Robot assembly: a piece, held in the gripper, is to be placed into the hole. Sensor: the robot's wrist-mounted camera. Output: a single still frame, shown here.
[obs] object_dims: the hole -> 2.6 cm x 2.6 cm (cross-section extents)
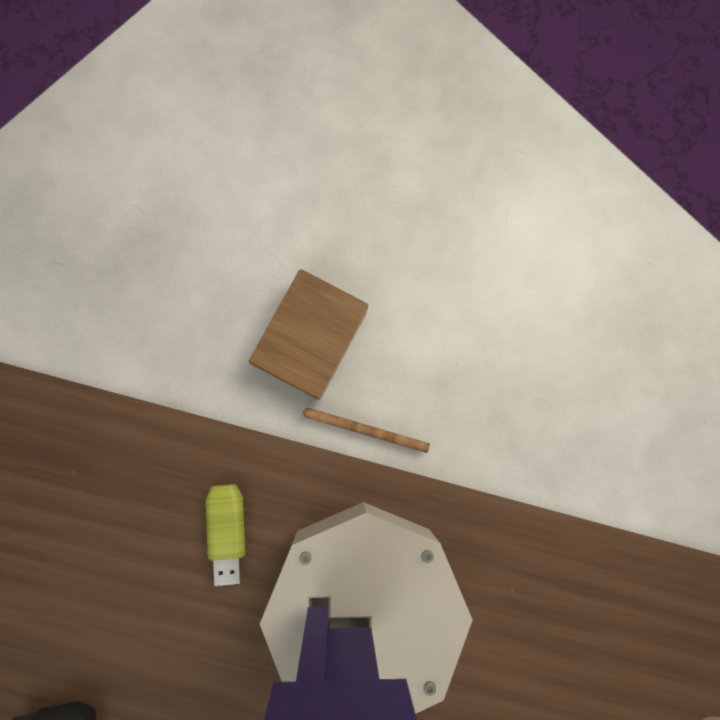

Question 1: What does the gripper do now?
It's lined up and straight, so push it straight in.
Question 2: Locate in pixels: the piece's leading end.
(339, 639)
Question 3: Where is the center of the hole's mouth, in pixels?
(339, 630)
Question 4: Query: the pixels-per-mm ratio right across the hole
2.4
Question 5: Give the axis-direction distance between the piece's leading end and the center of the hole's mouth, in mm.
9.0 mm
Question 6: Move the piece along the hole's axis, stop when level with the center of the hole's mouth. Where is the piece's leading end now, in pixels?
(339, 630)
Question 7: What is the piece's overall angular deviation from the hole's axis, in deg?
0 degrees
